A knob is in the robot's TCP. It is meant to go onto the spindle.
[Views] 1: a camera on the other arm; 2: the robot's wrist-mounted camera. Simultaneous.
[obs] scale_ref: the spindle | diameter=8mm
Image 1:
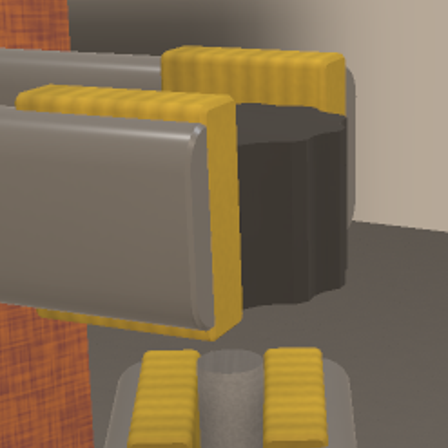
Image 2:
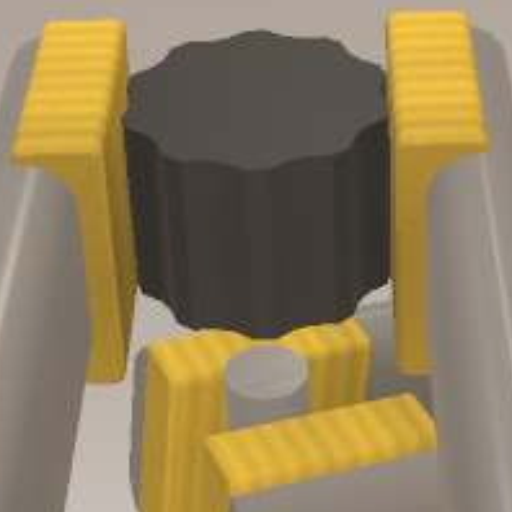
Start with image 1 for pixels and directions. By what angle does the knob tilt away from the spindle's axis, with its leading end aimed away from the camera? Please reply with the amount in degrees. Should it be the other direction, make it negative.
0
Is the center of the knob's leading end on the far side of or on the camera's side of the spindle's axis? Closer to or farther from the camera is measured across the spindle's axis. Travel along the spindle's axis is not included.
Camera's side
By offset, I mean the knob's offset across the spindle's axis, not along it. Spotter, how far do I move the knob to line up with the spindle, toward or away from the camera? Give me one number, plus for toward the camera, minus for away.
-1.4 mm
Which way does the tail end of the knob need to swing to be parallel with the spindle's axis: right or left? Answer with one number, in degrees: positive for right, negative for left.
0
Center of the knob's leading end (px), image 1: [245, 275]
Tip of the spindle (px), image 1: [229, 361]
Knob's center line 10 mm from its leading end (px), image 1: [242, 190]
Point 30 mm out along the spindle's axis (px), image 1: [220, 110]
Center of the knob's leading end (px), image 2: [264, 259]
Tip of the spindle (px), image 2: [265, 371]
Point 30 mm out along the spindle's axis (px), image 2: [251, 99]
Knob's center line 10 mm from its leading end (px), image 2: [260, 168]
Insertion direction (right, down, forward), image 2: [0.02, 0.86, 0.51]
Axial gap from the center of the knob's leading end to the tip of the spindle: 1.12 cm
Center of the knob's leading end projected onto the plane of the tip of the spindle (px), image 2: [269, 354]
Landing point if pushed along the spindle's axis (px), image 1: [248, 364]
